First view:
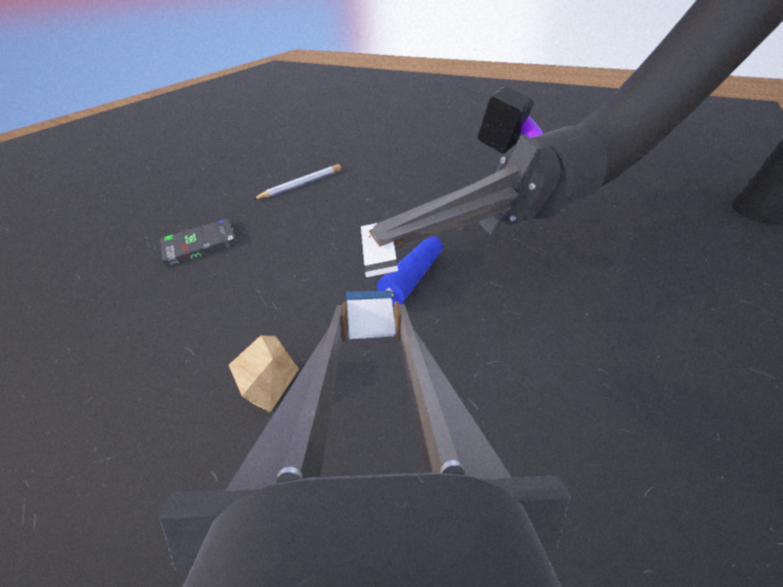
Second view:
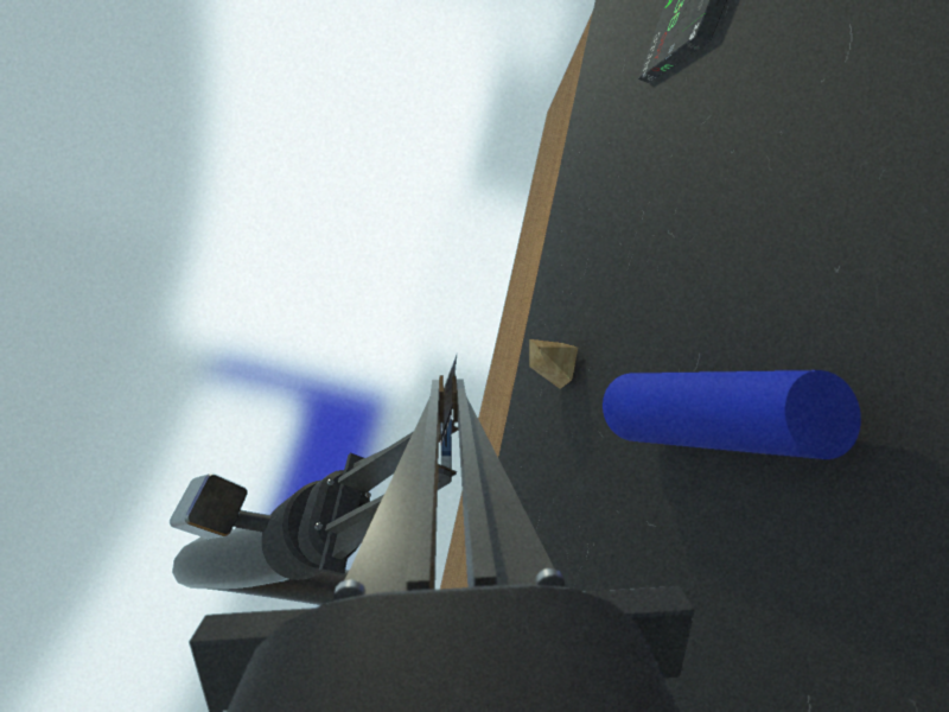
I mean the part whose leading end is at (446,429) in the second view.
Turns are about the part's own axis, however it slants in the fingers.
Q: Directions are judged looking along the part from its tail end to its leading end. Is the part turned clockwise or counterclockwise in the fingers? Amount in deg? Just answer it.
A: Clockwise, 16°
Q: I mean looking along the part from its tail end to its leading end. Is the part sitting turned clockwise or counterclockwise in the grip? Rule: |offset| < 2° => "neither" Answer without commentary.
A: Clockwise
